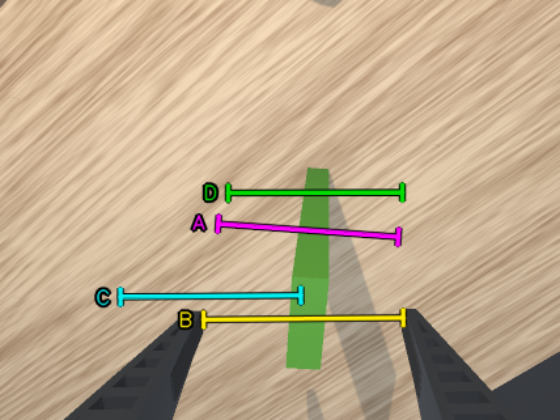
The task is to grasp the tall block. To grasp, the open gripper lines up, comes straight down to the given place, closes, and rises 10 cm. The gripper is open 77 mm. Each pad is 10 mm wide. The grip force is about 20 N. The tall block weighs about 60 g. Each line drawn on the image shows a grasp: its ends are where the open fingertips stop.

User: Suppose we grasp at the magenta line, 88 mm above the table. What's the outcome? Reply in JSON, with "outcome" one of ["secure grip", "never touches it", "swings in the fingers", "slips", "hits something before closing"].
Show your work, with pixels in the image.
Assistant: Open fingertips: (218, 223) and (398, 236)
Way in: clear.
The fingers overlap it by 30 mm from their tips.
Width at the pads: 13 mm
Once gripped, the pads press on it head-on.
Weight: about 60 g
Center of mass: (312, 245), 20 mm horizontally from the middle of where it's gripped
The pads can hold that.
Answer: {"outcome": "secure grip"}
